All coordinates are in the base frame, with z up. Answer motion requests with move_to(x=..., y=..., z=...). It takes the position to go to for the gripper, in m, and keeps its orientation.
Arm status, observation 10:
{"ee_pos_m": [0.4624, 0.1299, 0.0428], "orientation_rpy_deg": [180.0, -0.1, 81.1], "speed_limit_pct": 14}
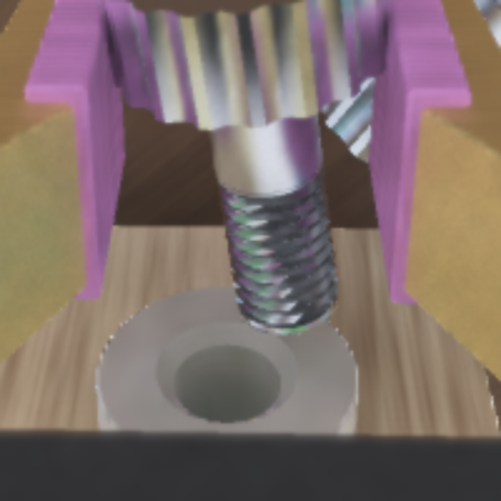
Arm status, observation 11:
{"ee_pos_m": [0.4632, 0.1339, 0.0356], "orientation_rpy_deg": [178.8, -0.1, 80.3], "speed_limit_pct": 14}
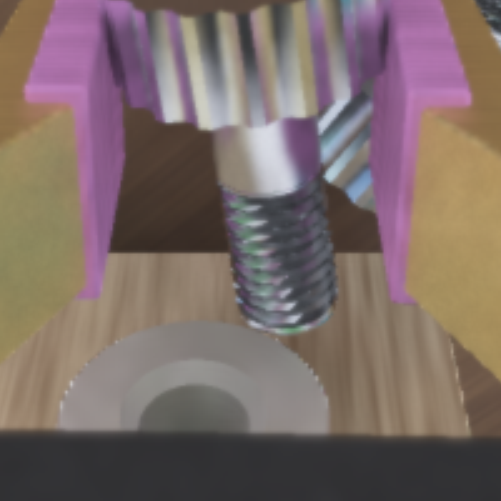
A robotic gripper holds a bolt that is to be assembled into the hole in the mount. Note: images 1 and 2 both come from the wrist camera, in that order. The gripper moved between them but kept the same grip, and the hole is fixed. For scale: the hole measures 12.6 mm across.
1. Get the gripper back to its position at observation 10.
move_to(x=0.4624, y=0.1299, z=0.0428)
